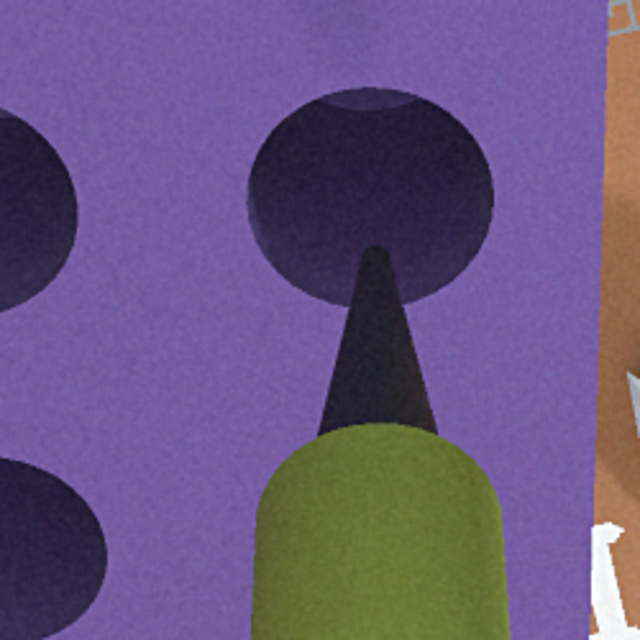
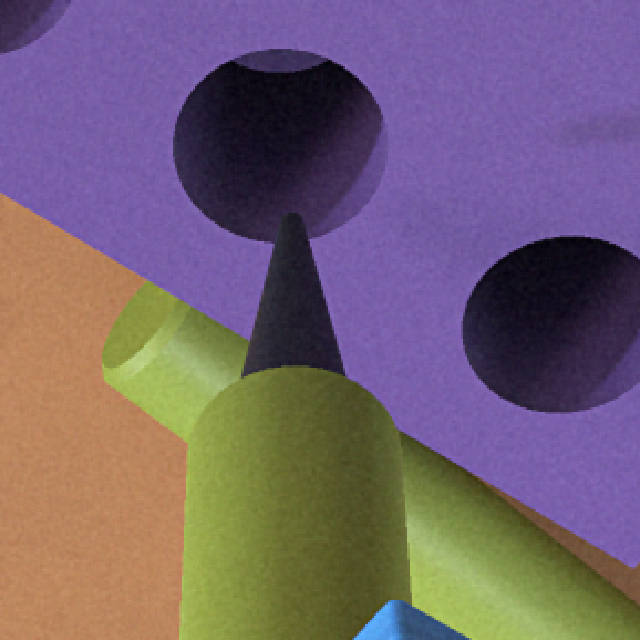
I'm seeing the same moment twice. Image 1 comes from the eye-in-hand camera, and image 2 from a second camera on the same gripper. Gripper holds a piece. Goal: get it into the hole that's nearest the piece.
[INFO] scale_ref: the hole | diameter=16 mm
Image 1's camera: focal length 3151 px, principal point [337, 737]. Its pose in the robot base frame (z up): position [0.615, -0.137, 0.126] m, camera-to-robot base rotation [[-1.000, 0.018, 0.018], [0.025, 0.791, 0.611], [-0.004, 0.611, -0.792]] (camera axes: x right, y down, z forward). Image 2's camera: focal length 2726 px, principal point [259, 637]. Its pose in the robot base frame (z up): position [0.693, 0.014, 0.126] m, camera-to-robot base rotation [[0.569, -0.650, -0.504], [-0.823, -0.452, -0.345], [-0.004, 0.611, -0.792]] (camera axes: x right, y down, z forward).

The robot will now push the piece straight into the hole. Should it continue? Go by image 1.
Yes. It's lined up and straight, so slide it straight in.
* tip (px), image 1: [375, 258]
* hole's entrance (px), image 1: [370, 200]
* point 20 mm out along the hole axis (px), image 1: [371, 361]
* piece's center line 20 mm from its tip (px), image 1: [377, 430]
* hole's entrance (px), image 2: [280, 148]
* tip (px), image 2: [291, 223]
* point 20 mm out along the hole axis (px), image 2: [281, 285]
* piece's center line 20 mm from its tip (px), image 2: [293, 372]
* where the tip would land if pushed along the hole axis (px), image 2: [291, 159]
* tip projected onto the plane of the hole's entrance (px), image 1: [374, 184]
